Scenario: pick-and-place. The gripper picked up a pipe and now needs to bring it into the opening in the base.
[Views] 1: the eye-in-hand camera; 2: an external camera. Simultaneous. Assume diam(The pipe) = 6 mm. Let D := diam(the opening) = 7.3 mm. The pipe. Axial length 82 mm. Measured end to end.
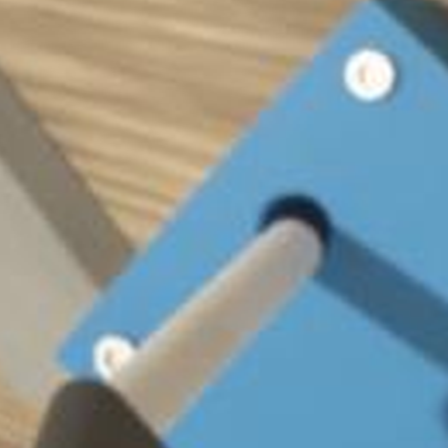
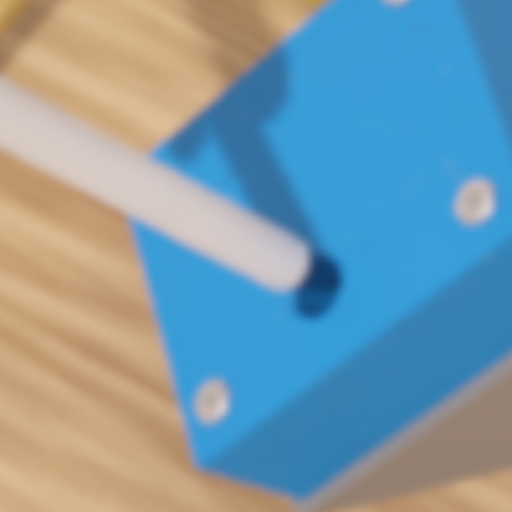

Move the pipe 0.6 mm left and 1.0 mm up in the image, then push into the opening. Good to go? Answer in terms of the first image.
No. Tilt the pipe's tail end 2° right and 4° up in the image, pivoting on its tip. Then make that move, and slide it straight in.
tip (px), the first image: (291, 250)
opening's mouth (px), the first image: (295, 231)
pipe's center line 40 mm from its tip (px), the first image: (152, 387)
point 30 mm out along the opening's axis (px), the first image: (212, 297)
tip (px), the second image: (286, 264)
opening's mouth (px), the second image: (314, 285)
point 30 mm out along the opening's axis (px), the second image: (117, 207)
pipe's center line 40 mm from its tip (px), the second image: (30, 128)
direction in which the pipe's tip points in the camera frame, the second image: [0.61, 0.28, 0.74]
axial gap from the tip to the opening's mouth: 4.4 mm
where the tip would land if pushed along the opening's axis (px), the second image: (313, 275)
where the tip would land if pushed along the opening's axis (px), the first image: (301, 241)
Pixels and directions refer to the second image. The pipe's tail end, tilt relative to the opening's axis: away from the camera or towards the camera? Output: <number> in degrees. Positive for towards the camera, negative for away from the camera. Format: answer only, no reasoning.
2
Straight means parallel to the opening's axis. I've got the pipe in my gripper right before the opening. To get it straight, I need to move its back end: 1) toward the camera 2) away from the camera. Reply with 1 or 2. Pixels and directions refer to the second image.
2
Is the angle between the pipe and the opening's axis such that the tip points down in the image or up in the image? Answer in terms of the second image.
down
